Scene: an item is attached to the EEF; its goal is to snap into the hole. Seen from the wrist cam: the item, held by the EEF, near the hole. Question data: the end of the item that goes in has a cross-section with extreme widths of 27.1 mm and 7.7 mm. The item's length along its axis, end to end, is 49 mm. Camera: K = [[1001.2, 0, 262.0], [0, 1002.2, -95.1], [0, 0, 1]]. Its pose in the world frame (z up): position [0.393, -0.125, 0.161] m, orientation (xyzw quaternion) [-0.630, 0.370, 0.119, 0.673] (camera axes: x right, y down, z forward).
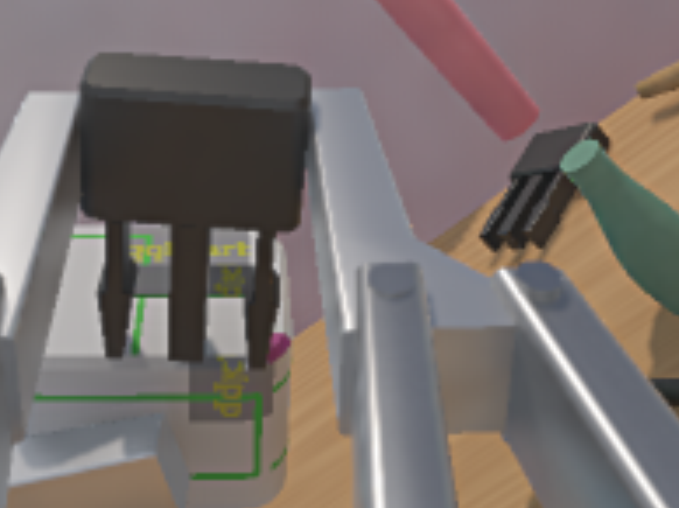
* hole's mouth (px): (183, 281)
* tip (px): (187, 344)
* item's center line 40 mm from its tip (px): (195, 128)
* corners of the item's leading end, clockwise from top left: (113, 319), (267, 330), (265, 370), (104, 358)
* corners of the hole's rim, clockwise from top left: (103, 264), (265, 264), (267, 298), (97, 298)
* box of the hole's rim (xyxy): [97, 264, 267, 298]
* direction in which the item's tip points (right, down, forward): [-0.06, 0.92, 0.39]
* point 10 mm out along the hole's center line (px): (183, 230)
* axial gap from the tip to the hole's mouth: 0.9 mm
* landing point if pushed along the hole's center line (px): (187, 349)
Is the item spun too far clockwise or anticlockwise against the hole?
clockwise
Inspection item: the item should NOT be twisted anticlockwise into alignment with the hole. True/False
False
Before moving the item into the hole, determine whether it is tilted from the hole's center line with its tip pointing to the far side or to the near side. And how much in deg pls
far side, 6°
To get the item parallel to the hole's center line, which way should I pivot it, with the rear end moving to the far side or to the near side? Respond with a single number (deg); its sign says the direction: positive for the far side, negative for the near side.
6
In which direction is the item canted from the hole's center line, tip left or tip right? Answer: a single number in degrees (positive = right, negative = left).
-1
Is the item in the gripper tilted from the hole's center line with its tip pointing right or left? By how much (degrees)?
left, 1°
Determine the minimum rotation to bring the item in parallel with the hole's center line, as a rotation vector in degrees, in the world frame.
[-5, 0, 3]
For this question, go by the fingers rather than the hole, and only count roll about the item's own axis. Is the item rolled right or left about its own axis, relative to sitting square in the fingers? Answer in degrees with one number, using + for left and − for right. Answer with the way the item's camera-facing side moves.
4
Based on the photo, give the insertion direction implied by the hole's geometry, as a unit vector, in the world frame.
[-0.51, 0.46, -0.73]
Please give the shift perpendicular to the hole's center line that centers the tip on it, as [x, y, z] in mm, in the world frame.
[7.0, 13.9, 3.8]
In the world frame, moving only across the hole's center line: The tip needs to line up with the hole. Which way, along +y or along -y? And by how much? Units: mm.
+y, 13.9 mm
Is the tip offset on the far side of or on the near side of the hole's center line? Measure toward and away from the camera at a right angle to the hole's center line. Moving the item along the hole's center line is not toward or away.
near side
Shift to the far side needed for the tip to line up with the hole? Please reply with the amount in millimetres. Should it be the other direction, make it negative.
16.0
